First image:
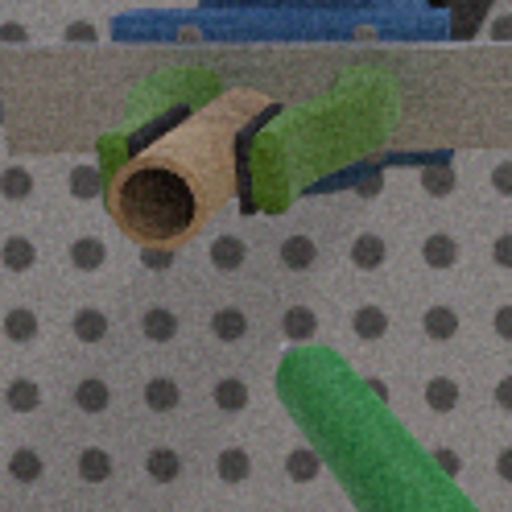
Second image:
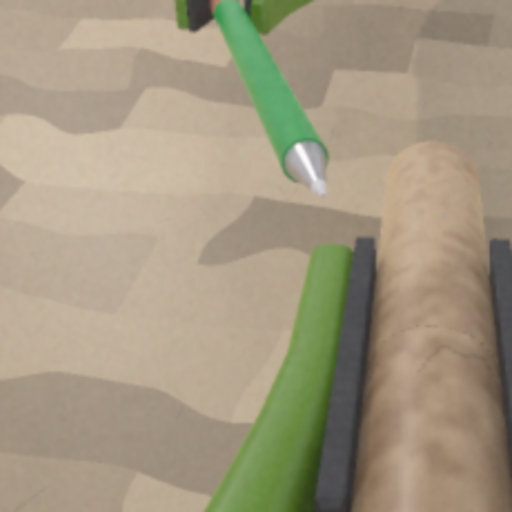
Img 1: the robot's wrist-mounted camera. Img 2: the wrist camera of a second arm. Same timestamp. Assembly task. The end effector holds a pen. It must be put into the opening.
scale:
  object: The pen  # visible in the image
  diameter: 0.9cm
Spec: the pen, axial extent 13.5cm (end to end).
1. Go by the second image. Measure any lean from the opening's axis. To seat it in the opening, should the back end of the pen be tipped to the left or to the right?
right
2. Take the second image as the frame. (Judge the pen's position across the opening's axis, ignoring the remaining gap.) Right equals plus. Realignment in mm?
16.2 mm
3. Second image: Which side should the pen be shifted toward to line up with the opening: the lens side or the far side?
the lens side
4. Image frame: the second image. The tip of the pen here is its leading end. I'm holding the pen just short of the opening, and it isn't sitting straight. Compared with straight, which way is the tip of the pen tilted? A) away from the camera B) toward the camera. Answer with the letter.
B
